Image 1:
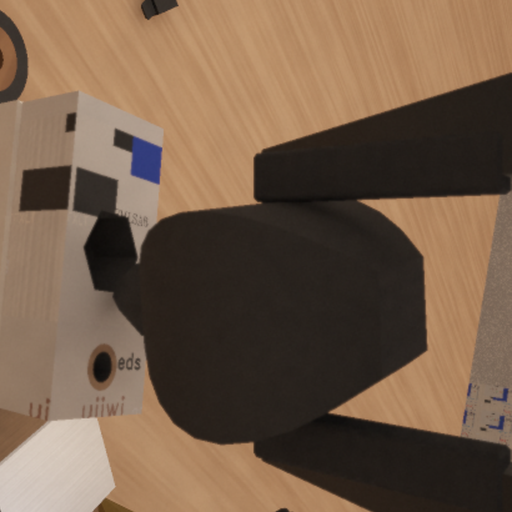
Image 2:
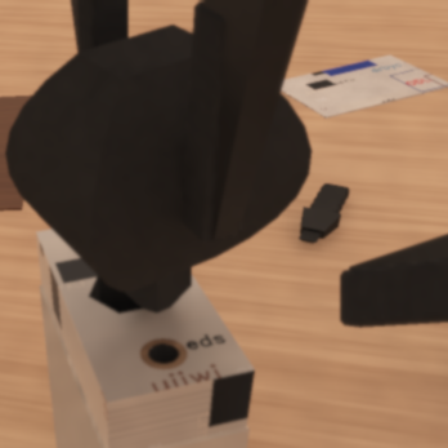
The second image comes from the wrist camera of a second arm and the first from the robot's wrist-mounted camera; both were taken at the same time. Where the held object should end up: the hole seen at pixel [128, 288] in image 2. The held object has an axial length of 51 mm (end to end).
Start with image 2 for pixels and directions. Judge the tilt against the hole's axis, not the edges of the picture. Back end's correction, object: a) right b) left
a
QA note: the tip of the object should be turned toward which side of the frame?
Left
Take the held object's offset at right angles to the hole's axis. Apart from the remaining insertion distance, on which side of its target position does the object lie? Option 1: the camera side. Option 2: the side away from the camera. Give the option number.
1
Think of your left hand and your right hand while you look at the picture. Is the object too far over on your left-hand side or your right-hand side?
It's too far over on the right-hand side.
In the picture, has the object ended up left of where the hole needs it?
No
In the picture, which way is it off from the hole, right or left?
right
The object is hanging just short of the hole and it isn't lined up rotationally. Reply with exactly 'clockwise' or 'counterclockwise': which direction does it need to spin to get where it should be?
clockwise
